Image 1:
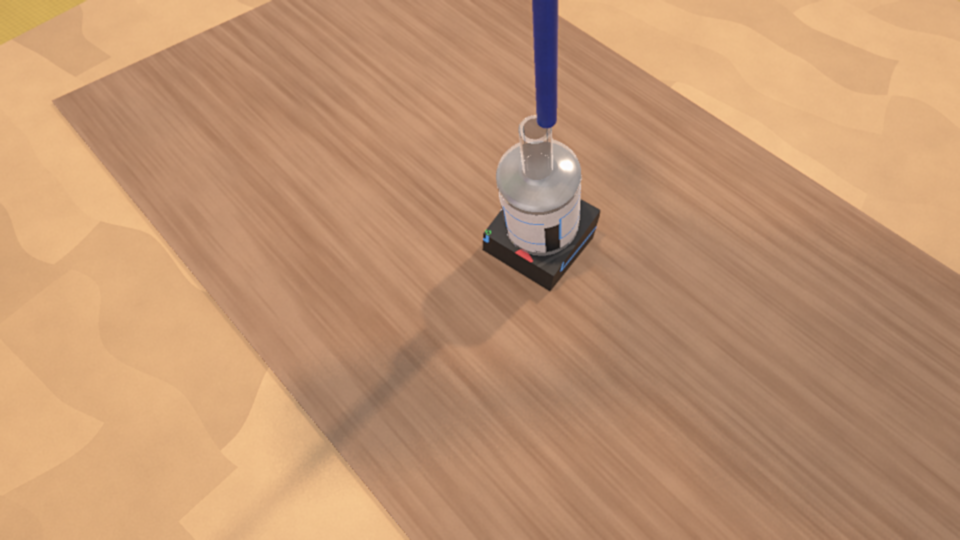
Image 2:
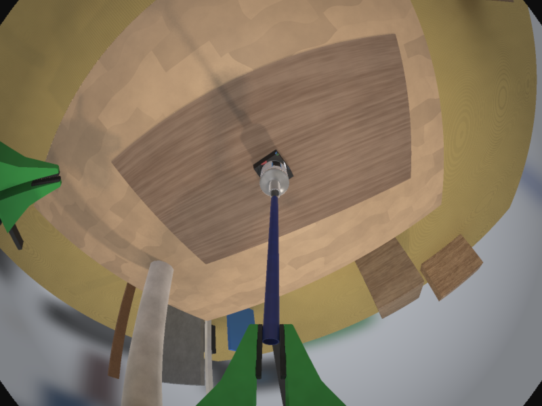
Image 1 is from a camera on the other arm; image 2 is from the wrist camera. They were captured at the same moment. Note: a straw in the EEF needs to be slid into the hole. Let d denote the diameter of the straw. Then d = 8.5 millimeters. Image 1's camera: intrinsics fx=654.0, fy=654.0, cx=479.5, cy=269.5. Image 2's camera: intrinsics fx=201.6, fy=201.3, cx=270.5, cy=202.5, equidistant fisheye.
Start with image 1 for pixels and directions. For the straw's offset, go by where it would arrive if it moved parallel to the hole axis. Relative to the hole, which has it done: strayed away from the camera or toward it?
away

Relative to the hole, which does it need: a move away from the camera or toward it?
toward

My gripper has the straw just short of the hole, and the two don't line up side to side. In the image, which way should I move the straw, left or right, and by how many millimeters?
Left, 5.1 mm
